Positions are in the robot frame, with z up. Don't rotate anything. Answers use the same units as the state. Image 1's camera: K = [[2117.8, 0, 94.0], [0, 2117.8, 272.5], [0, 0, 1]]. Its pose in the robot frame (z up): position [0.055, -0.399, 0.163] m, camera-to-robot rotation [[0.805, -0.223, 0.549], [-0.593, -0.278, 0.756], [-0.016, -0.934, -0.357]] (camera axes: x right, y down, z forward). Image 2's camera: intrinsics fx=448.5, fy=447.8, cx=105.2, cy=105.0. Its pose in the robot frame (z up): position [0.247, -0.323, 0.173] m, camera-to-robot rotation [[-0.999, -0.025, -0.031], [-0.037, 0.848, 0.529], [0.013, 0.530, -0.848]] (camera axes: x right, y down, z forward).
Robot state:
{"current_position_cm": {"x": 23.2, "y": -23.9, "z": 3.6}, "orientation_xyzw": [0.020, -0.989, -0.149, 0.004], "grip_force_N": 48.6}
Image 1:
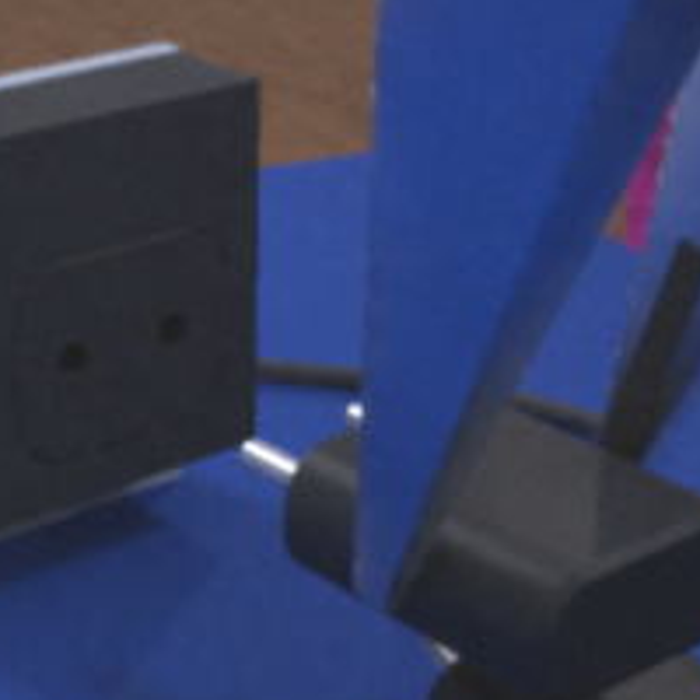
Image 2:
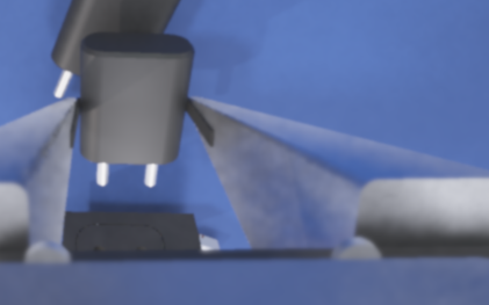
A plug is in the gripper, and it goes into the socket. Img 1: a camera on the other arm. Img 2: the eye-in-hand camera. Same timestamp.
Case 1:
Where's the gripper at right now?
{"x": 23.2, "y": -23.9, "z": 3.6}

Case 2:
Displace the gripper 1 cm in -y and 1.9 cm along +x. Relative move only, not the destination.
{"x": 1.9, "y": -1.0, "z": 0.0}
